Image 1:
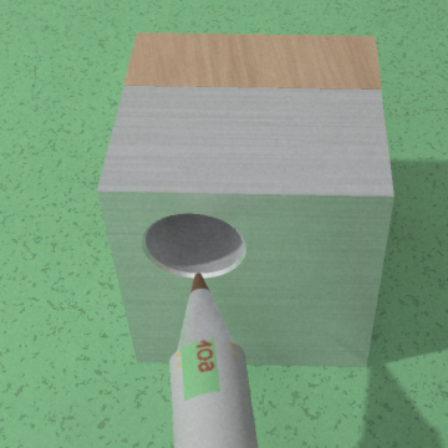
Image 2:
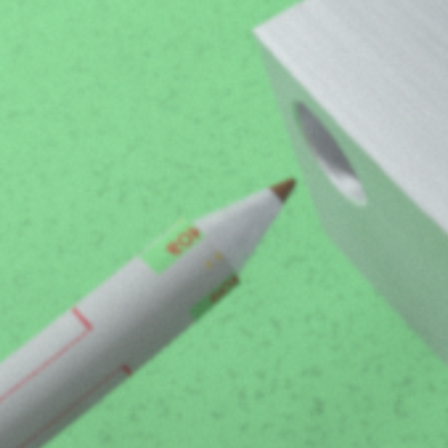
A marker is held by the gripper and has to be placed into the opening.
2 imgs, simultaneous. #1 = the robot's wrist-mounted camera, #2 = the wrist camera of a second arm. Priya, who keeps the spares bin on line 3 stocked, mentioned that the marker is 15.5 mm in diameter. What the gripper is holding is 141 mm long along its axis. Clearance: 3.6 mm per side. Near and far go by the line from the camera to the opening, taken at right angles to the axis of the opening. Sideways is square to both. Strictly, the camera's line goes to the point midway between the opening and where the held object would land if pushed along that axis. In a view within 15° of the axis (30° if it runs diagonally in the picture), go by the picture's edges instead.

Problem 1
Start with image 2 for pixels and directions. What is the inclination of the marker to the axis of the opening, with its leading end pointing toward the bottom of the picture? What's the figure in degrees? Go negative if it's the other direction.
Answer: -9

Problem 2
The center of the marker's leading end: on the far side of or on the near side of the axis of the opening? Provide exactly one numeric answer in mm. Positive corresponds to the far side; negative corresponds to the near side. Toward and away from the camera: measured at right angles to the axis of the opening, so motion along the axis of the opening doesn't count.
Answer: -1.9

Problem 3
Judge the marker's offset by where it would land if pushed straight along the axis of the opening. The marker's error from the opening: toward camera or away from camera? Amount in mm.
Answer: Toward camera, 1.9 mm.

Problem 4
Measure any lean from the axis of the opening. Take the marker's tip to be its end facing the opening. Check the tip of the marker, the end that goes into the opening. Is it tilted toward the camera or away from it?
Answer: Away from it

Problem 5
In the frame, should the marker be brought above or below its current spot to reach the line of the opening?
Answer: Above

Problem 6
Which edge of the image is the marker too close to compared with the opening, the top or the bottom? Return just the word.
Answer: bottom
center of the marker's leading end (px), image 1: (198, 275)
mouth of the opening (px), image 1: (194, 247)
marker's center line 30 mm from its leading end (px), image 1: (211, 402)
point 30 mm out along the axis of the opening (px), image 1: (179, 366)
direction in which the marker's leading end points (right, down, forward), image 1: [-0.16, -0.67, 0.73]
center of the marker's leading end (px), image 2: (294, 179)
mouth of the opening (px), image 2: (327, 153)
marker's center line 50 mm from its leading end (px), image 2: (88, 352)
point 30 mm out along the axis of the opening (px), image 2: (193, 236)
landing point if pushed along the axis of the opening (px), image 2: (331, 156)
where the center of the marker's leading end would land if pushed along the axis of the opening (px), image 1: (201, 244)
